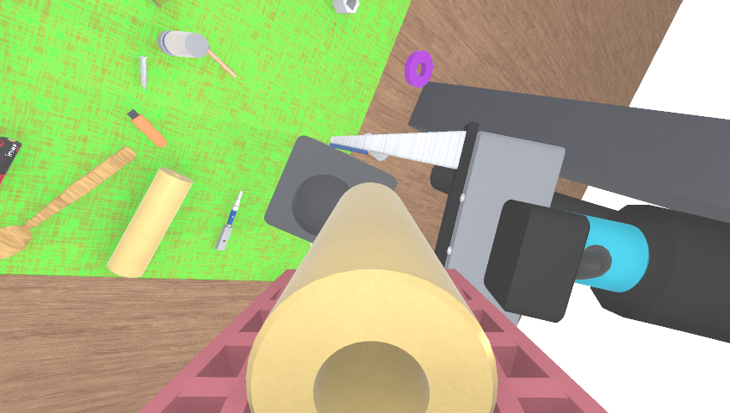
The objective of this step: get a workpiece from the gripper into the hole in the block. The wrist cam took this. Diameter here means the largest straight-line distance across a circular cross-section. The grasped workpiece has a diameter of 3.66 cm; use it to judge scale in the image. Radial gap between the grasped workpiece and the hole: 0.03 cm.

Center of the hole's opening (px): (323, 206)
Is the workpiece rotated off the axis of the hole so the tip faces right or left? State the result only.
Right
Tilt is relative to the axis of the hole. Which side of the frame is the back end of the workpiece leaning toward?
Left
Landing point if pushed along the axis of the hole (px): (367, 209)
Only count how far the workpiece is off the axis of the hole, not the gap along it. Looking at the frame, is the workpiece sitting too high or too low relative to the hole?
Too low
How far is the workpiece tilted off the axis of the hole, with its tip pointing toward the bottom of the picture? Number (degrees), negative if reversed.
0
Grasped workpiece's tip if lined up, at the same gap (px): (320, 214)
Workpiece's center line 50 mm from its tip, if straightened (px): (379, 245)
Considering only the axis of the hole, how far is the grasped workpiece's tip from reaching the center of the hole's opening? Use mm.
Unclear from nearly end-on: roughly 11 to 32 mm. A look from the side would settle it.
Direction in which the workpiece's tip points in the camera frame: [0.01, -0.17, 0.99]
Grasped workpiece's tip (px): (370, 217)
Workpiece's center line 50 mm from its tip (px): (370, 245)
